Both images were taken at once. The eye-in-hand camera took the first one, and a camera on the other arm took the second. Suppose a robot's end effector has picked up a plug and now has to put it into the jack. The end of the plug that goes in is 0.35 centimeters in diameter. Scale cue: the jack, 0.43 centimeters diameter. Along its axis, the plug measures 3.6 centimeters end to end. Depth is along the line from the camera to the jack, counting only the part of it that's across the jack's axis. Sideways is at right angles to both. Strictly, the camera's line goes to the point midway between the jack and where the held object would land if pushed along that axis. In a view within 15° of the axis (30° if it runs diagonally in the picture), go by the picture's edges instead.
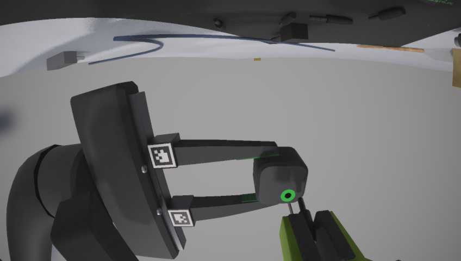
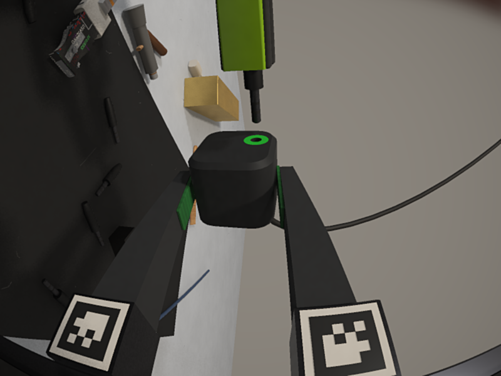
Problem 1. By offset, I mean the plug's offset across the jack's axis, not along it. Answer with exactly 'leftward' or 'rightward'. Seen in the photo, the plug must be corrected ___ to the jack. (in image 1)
leftward

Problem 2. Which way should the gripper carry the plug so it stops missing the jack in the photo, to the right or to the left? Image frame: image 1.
It should carry it to the left.

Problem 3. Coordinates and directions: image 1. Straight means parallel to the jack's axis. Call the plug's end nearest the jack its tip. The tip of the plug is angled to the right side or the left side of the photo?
It is angled to the right side.

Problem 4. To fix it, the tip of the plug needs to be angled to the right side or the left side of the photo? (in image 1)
It needs to be angled to the left side.

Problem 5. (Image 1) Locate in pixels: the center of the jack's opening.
(288, 195)

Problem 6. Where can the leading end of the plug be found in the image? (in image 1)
(300, 198)

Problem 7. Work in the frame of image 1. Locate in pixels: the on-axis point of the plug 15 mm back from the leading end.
(304, 215)

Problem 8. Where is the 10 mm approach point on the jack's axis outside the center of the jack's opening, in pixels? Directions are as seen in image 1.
(291, 205)

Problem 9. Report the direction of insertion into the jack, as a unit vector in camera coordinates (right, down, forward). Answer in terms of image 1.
[0.03, -0.29, 0.96]

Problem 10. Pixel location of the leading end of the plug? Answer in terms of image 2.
(256, 122)

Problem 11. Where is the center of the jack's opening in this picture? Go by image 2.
(256, 139)

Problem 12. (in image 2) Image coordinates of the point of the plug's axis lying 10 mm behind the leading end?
(254, 97)

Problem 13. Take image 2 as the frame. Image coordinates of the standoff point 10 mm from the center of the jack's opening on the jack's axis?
(254, 113)

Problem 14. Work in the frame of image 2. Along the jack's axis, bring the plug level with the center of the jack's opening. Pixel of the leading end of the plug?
(257, 133)

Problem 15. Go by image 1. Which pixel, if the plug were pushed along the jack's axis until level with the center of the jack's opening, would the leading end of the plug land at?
(298, 194)
